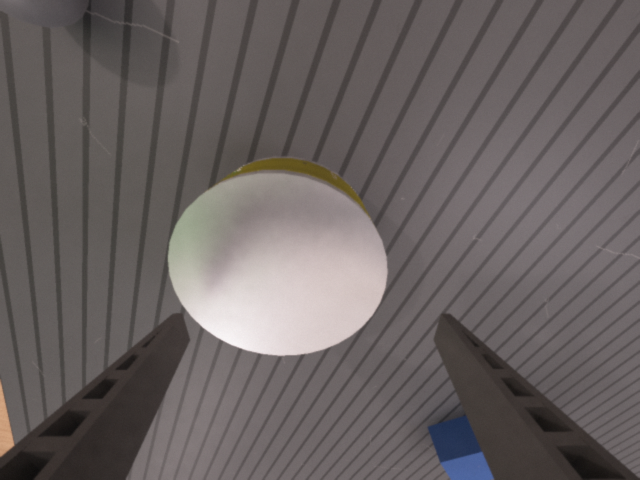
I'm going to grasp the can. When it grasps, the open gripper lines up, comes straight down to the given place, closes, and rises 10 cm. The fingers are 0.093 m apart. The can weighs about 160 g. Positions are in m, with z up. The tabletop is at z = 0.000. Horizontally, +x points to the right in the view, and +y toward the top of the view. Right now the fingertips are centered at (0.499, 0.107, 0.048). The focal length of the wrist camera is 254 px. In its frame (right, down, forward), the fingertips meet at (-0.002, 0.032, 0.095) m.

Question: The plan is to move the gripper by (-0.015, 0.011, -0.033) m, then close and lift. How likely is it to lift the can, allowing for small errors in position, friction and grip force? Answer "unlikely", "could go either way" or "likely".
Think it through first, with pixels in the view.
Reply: Open fingertips: (180, 255) and (381, 257)
Their height above the table: 0.015 m
Way in: clear.
The fingers overlap it by 0.020 m from their tips.
Width at the pads: 0.084 m
Once gripped, the pads press on it head-on.
Weight: about 160 g
Center of mass: (284, 258), 0.000 m horizontally from the middle of where it's gripped
The pads can hold that.
Answer: likely

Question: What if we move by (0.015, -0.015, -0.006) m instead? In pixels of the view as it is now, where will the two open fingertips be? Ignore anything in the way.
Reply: (237, 341) and (457, 341)

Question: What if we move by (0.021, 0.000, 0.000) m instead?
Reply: (245, 326) and (493, 326)

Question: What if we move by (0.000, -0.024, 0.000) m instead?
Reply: (200, 370) and (425, 370)
